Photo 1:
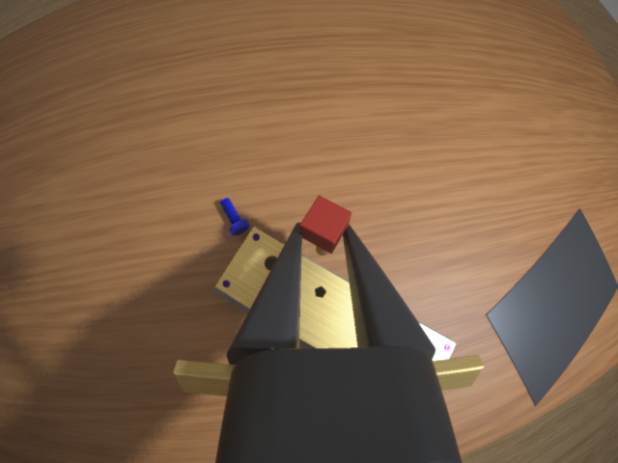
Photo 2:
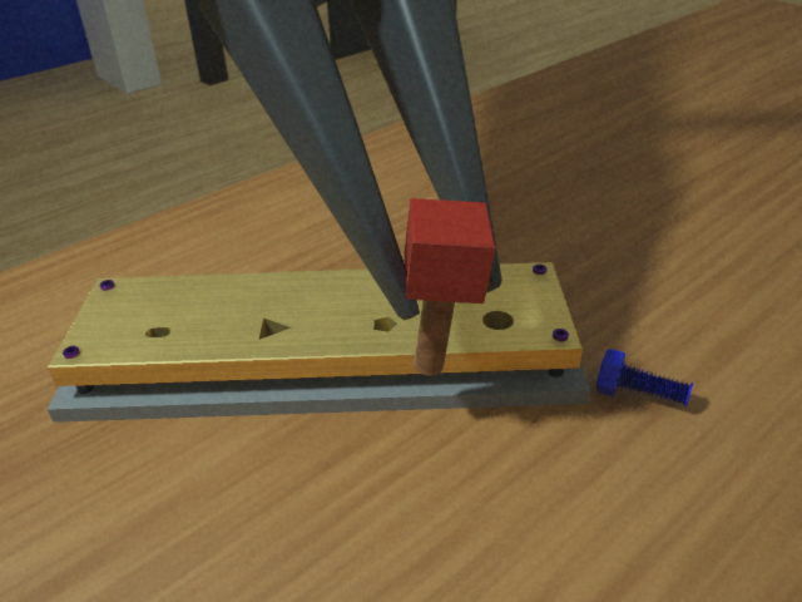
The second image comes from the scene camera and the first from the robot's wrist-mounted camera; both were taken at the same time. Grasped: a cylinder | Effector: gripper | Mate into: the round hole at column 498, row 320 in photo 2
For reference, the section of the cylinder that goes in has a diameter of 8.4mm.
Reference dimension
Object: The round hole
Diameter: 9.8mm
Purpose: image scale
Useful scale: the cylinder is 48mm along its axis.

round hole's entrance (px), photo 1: [271, 263]
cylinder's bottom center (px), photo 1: [322, 249]
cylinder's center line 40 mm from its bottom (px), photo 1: [325, 224]
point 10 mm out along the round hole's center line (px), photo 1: [271, 260]
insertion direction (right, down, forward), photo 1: [-0.07, 0.26, 0.96]
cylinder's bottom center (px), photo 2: [428, 365]
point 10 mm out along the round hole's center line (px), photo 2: [499, 294]
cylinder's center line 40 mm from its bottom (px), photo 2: [447, 249]
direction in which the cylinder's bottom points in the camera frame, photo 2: [-0.08, 0.76, 0.64]
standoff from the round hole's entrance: 3.4 mm
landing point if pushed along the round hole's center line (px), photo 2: [428, 374]
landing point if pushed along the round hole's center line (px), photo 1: [321, 250]
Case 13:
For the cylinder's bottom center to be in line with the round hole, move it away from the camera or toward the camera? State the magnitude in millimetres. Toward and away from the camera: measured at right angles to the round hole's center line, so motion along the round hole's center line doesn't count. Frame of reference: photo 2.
away, 26.1 mm
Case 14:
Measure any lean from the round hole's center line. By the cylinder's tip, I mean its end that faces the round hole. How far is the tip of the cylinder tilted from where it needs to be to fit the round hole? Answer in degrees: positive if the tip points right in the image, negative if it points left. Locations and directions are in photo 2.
-7°
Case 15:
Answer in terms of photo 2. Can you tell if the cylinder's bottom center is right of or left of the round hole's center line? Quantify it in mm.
left, 19.9 mm
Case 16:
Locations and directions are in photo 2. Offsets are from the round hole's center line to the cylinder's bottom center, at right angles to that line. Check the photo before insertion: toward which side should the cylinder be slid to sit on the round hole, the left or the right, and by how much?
The right, 19.9 mm
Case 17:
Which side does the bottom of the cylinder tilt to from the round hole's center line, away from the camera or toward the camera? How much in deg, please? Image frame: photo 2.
away, 3 degrees
